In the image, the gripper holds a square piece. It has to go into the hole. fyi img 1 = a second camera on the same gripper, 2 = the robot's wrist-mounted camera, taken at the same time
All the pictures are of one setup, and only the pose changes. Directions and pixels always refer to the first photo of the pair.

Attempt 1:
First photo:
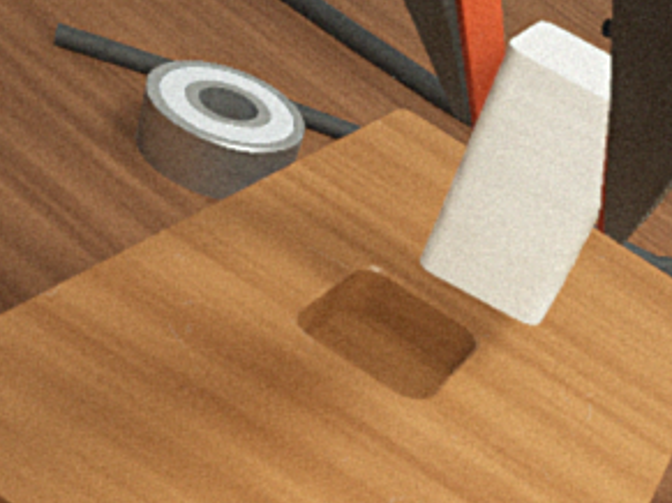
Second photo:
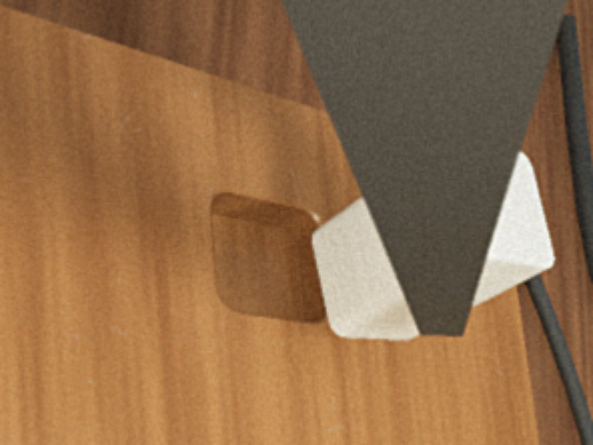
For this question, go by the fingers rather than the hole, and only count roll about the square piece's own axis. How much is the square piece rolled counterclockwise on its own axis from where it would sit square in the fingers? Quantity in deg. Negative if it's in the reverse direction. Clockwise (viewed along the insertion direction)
17
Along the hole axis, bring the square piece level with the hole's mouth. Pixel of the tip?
[468, 324]

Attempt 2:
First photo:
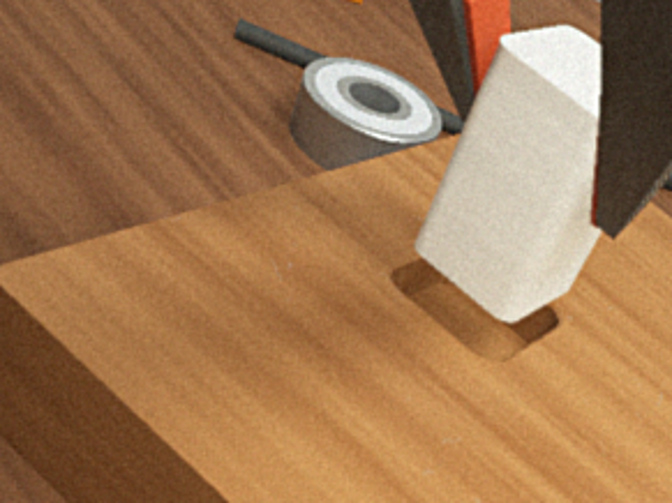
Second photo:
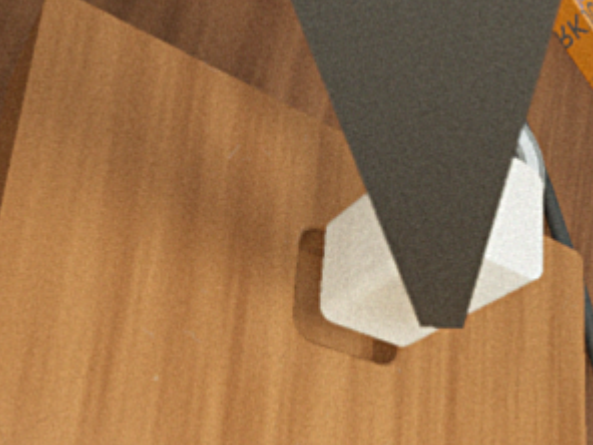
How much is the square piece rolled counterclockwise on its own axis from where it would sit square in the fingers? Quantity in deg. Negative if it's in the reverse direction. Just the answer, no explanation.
0
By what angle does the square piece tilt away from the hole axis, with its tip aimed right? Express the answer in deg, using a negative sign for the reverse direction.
0
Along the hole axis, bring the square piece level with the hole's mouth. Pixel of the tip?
[479, 296]

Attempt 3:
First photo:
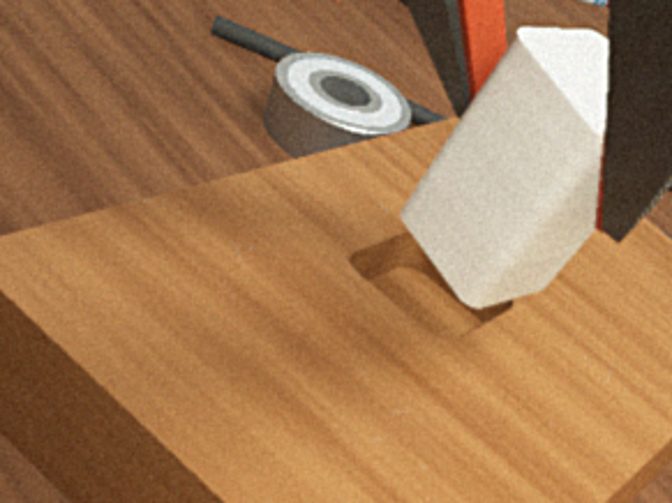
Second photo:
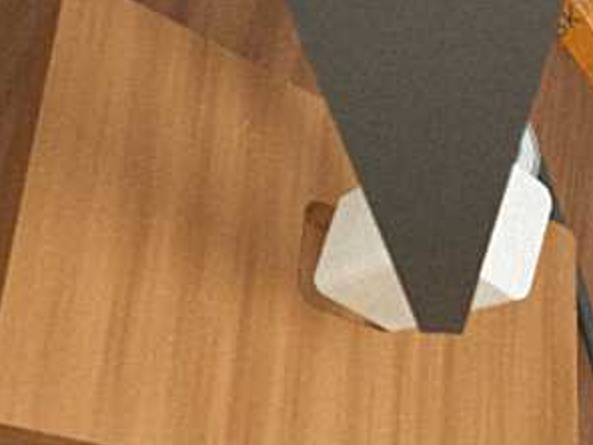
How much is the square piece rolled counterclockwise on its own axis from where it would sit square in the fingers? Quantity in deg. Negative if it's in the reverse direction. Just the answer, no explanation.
-8
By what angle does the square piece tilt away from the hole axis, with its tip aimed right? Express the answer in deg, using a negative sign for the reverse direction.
-9
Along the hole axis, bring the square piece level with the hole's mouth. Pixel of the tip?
[449, 305]

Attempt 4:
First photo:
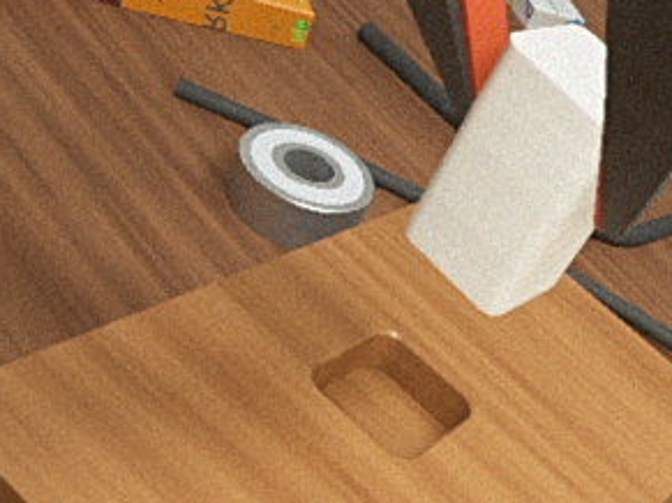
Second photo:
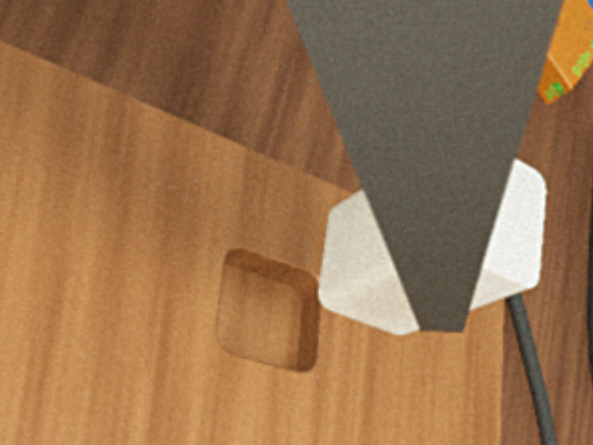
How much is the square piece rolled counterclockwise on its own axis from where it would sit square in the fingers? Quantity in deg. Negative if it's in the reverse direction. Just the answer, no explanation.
0
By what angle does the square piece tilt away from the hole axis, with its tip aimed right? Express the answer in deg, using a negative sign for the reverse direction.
-3
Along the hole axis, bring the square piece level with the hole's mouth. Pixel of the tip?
[412, 383]

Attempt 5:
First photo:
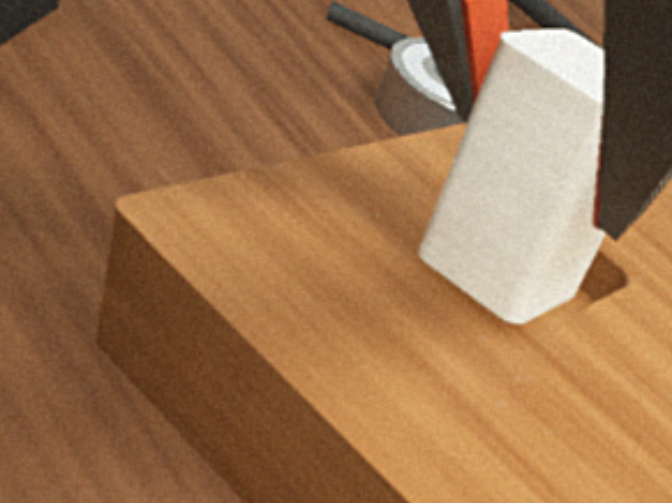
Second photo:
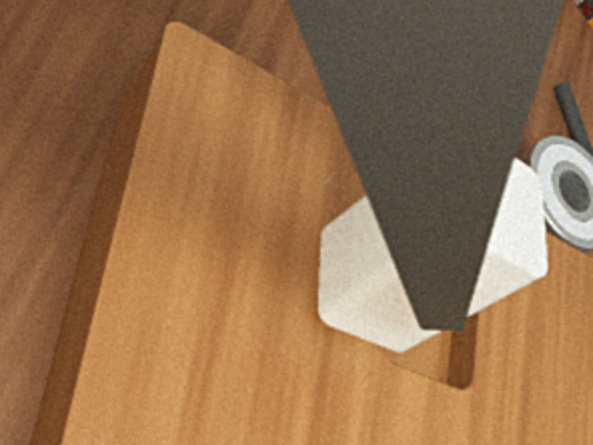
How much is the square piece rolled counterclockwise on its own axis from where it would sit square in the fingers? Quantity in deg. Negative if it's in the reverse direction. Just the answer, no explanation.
0
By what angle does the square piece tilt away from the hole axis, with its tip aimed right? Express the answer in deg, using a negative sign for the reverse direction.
2
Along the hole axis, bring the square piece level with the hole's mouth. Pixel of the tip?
[495, 280]
